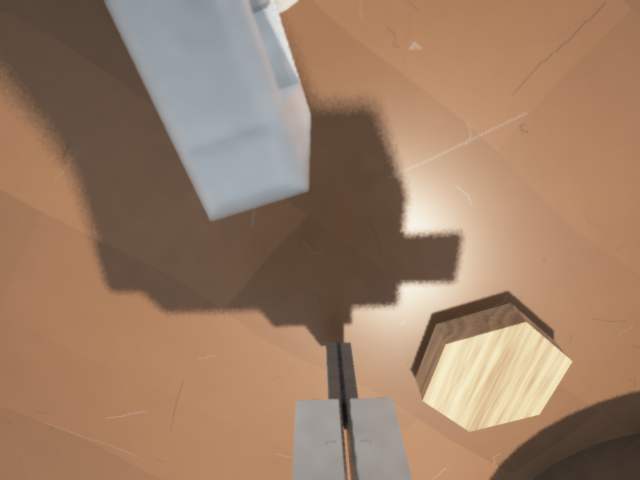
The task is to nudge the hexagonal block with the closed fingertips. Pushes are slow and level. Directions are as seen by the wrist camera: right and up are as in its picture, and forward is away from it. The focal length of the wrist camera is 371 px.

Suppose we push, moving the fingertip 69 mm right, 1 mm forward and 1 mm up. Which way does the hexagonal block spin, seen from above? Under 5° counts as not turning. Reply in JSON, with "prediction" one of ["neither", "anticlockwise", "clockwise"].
{"prediction": "clockwise"}

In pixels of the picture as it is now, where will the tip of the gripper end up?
(500, 349)

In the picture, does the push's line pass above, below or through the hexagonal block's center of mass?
Above it

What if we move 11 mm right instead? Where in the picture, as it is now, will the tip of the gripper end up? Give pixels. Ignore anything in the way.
(364, 353)
